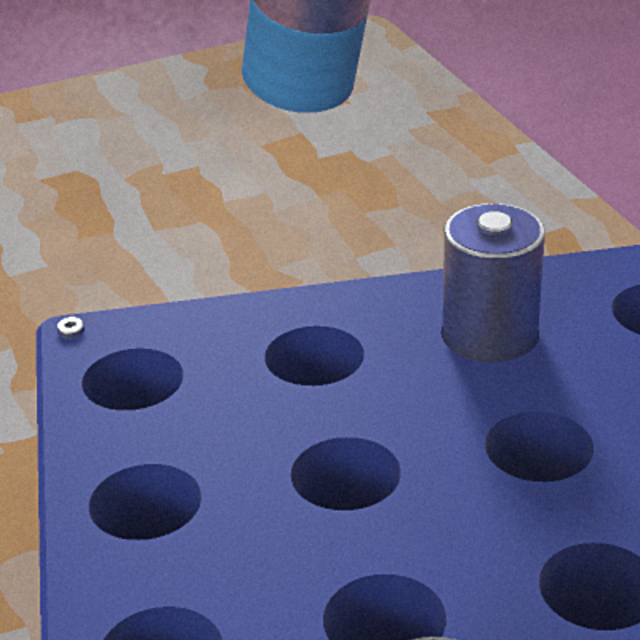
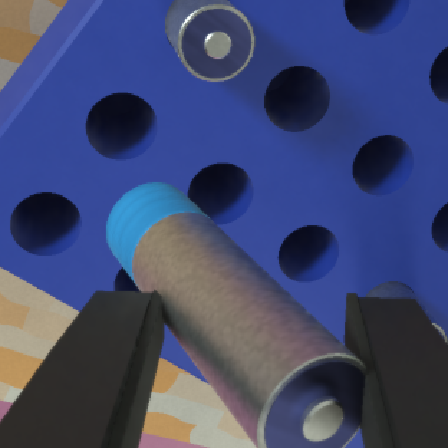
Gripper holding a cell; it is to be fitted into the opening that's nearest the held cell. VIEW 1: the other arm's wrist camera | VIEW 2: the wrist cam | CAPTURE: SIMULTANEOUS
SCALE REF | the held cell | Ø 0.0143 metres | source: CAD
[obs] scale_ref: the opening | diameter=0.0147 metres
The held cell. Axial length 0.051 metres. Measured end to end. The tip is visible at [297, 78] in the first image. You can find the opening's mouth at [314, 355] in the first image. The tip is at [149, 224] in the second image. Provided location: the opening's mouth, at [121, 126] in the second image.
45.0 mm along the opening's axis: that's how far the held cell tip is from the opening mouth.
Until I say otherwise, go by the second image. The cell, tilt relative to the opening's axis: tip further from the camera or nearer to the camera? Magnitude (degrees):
Nearer, 4 degrees
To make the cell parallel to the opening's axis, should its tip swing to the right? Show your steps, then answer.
Tip at [149, 224]
50 mm back along its center line: [318, 415]
If it were straight, that would be at [199, 434]
The difference has a component of 123.3 px to the right
At about 9.77 px/mm, that's 123.3 / 9.77 = 12.6 mm
Its rear end leans asin(12.6 / 50) = 15° that way, so its tip points to the left
Answer: Yes
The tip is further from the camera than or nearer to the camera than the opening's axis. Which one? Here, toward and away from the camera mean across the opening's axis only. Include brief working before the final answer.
The second image: tip at [149, 224], opening at [121, 126]
The first image: tip at [297, 78], opening at [314, 355]
Let g be the gap along the axis, d the offset away from the second image's camera, and s the offset to the right in the second image
s ≈ 0.9 mm
In the second image it looks 15.7 mm out along the axis: 0.32 g + 0.95 d - 0.01 s = 15.7
In the first image it looks 35.0 mm out along the axis: 0.8 g - 0.5 d - 0.34 s = 35.0
Solving: g = 45.0 mm, d = 1.4 mm
Answer: Further
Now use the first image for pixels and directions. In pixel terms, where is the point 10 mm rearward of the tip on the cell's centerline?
[308, 11]
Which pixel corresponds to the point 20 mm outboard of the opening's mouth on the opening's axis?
[308, 239]
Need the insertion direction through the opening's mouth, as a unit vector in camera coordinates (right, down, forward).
[0.02, 0.77, 0.64]
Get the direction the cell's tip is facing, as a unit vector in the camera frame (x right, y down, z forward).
[-0.16, 0.63, 0.76]
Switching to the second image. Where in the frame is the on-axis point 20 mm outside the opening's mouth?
[129, 160]
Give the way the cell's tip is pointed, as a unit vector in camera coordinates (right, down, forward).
[-0.46, -0.33, 0.82]
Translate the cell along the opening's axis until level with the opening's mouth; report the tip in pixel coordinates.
[127, 133]
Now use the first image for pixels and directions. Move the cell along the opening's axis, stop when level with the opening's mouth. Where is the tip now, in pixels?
[313, 362]
